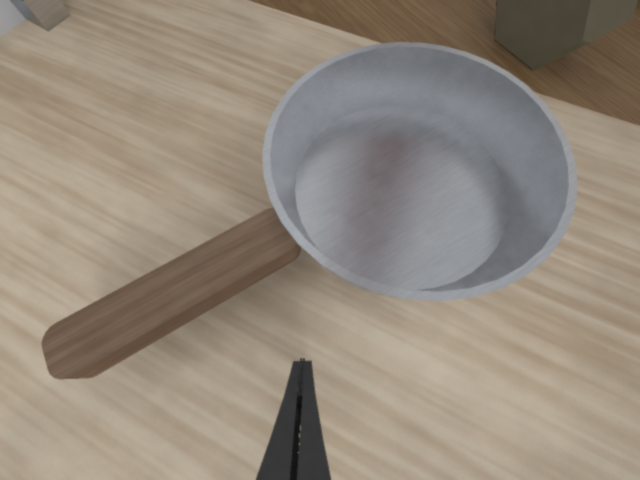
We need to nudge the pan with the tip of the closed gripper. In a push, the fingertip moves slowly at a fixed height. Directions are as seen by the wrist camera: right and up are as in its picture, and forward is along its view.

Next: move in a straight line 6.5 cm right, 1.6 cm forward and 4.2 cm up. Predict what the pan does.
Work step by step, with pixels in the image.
The push goes from [303, 372] to [444, 268].
In the image, it goes mostly right.
The center of mass is at [390, 185].
The push's line passes below the center of mass.
Pushing right, below the center of mass, turns it counterclockwise.
Answer: It slides, and turns counterclockwise by about 20° (seen from above).

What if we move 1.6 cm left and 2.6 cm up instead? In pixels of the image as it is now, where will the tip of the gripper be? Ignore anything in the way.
[265, 309]

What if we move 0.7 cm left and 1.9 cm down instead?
[286, 418]
